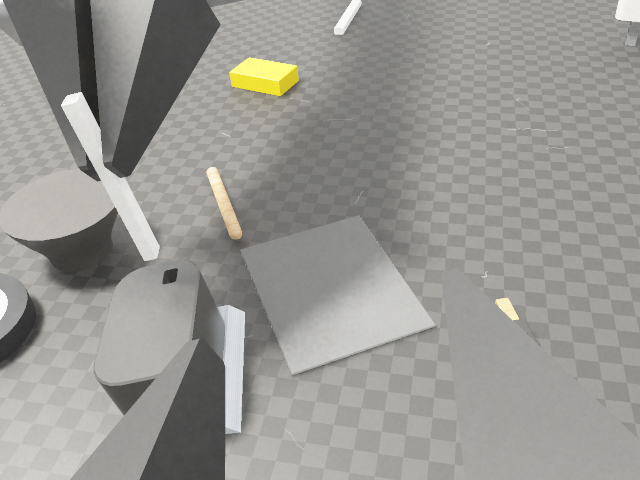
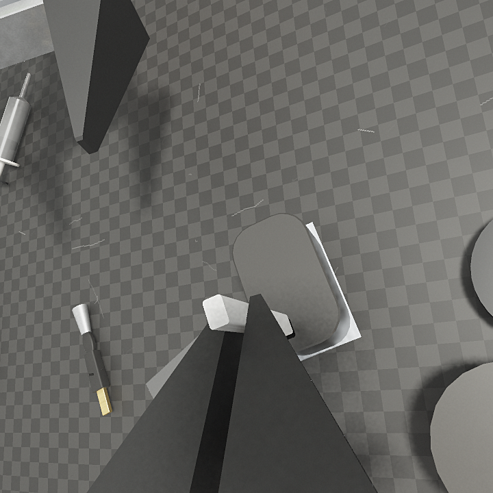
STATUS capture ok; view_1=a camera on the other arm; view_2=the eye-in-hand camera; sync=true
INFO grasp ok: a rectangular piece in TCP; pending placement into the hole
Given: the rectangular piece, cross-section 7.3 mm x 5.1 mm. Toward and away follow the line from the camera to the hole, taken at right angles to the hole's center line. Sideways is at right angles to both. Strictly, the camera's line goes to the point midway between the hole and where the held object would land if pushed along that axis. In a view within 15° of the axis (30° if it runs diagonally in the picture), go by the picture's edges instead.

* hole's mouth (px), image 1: (170, 276)
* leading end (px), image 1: (151, 253)
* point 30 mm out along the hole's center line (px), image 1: (137, 214)
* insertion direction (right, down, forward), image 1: [0.22, 0.74, 0.63]
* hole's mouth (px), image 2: (286, 329)
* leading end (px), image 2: (283, 325)
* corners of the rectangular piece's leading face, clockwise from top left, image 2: (273, 318), (286, 313), (293, 332), (280, 337)
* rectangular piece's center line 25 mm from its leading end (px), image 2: (263, 321)
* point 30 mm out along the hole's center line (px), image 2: (262, 323)
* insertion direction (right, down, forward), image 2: [0.34, 0.24, 0.91]
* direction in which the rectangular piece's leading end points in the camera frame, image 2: [0.33, 0.22, 0.92]
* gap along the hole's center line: 12.0 mm
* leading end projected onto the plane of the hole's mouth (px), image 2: (291, 328)
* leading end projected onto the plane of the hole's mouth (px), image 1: (164, 276)
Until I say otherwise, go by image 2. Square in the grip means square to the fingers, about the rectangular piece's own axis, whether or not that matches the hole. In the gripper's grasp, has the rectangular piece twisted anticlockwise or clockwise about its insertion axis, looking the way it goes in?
Anticlockwise
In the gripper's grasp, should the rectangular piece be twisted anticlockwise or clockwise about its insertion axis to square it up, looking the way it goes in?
Clockwise
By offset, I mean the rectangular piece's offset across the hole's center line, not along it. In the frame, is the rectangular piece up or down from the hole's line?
It's up from the line in the frame.
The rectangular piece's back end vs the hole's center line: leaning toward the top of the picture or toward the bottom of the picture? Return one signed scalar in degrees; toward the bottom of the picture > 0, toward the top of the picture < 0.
1
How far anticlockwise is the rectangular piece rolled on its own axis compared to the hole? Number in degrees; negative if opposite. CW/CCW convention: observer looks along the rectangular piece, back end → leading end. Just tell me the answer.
0
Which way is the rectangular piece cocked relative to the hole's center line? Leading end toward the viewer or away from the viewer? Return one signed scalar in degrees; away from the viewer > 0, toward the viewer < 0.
1
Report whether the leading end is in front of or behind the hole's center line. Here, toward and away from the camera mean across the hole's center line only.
in front
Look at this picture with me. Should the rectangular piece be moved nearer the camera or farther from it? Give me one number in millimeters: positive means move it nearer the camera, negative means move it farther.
-2.0 mm
